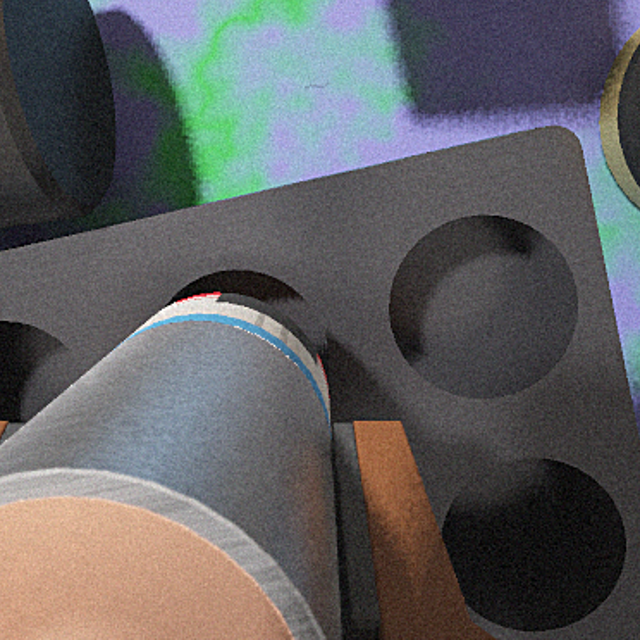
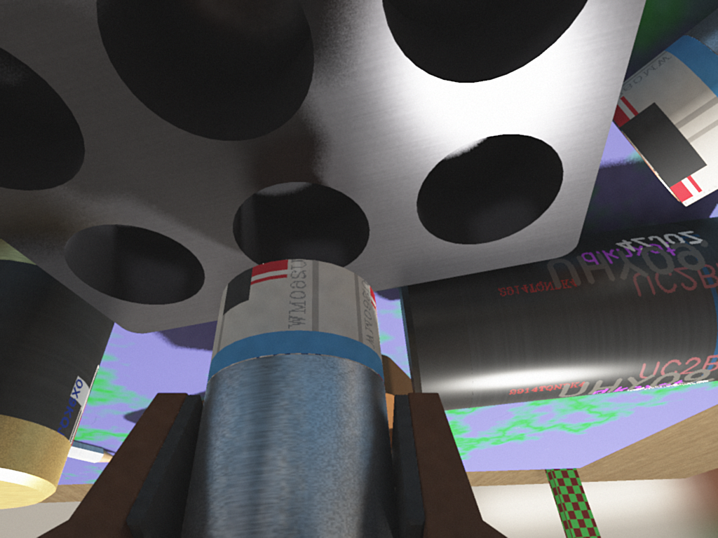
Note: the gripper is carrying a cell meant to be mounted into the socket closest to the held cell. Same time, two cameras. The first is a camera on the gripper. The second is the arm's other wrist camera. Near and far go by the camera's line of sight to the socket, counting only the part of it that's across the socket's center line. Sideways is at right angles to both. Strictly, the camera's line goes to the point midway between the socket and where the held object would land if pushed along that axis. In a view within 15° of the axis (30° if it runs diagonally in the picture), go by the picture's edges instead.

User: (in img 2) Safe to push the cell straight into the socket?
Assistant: Yes. It's lined up and straight, so push it straight in.
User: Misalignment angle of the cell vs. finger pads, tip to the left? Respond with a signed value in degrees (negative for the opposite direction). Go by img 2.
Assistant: 4
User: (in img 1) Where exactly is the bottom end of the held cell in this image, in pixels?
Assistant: (221, 398)
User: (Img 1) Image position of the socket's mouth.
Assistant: (238, 359)
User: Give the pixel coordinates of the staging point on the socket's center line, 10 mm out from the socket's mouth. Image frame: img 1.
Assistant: (231, 375)
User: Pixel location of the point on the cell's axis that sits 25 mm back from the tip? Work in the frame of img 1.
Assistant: (190, 470)
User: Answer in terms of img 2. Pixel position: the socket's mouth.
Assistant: (302, 235)
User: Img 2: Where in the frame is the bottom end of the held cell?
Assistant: (300, 306)
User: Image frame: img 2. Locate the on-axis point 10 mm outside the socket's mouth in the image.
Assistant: (301, 266)
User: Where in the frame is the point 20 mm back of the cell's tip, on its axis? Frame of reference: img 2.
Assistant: (297, 394)
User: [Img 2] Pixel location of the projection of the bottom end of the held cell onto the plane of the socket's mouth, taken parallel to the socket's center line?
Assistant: (302, 235)
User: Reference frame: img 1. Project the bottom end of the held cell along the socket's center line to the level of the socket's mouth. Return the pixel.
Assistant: (238, 358)
